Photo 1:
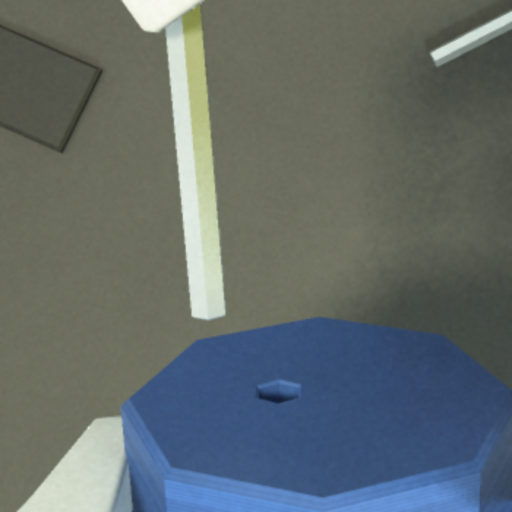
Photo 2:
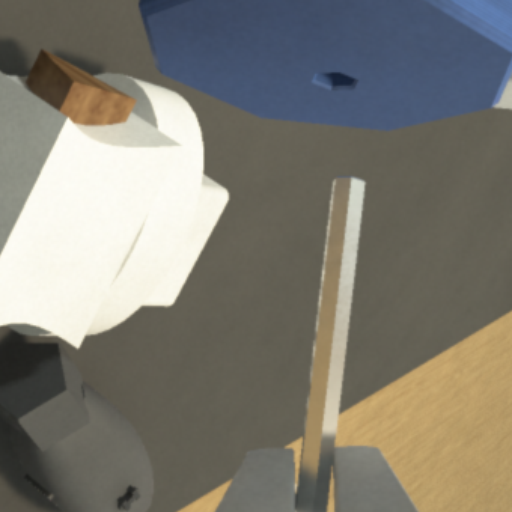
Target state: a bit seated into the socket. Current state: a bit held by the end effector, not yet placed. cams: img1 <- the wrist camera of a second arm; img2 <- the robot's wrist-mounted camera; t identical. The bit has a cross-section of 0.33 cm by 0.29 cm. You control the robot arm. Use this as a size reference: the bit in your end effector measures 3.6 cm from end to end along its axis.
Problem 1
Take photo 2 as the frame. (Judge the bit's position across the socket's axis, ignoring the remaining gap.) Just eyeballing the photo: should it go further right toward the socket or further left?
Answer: It should go further left.
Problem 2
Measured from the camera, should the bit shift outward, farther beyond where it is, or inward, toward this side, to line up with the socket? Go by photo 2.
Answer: Inward
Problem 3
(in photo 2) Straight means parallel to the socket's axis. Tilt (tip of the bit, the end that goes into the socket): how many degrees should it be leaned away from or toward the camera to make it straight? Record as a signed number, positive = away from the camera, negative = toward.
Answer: 2°
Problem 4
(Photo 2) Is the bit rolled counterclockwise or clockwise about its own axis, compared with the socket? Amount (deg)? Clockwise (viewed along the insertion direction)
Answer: 1° counterclockwise
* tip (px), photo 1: [209, 314]
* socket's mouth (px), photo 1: [278, 391]
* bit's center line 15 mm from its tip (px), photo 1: [194, 145]
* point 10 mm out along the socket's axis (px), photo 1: [275, 287]
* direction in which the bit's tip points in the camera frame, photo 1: [0.04, 0.93, 0.36]
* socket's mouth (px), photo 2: [334, 81]
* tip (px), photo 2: [349, 180]
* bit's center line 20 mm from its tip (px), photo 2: [325, 386]
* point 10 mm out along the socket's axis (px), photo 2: [324, 184]
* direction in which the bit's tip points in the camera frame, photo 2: [0.12, -0.98, 0.14]
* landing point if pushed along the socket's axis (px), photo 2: [356, 104]
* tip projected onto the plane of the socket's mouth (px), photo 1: [213, 393]
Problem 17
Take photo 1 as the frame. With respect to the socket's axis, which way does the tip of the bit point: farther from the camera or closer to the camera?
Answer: closer
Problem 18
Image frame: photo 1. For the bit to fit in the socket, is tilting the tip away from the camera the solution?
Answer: Yes
